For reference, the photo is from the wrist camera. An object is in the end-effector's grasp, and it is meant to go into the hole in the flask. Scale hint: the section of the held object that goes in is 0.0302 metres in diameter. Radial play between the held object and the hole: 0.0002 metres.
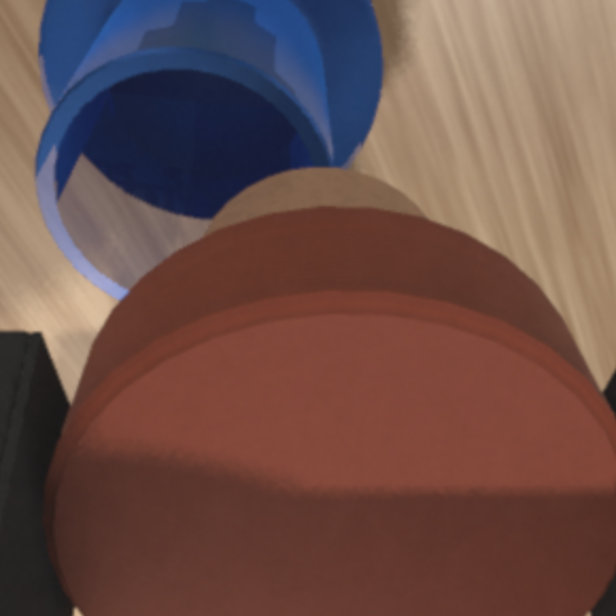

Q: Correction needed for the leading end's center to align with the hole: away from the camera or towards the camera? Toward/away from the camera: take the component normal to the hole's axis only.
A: Towards
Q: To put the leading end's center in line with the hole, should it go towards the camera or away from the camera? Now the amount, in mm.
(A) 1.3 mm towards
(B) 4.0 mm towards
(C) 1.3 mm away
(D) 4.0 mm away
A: B
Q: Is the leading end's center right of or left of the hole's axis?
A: Right
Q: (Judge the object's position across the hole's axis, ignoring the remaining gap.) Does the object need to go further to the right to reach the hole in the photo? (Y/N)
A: N
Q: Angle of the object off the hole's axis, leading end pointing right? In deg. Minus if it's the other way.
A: 0.0
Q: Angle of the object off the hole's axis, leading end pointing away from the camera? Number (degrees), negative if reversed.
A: 2.7
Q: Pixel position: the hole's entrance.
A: [186, 197]
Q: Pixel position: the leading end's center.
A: [319, 285]
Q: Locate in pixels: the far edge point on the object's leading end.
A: [307, 386]
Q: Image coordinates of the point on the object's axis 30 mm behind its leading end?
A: [333, 475]
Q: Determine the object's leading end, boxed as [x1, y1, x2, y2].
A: [193, 167, 445, 386]
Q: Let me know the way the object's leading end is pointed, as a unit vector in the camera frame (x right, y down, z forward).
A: [0.00, -0.52, 0.85]
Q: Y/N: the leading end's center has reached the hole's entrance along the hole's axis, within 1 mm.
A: No
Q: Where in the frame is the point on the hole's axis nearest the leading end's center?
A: [176, 243]
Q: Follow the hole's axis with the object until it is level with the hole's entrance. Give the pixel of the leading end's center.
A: [316, 237]
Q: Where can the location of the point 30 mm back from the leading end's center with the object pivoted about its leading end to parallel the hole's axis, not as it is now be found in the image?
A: [331, 488]
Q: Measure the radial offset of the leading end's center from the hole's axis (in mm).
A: 16.2 mm
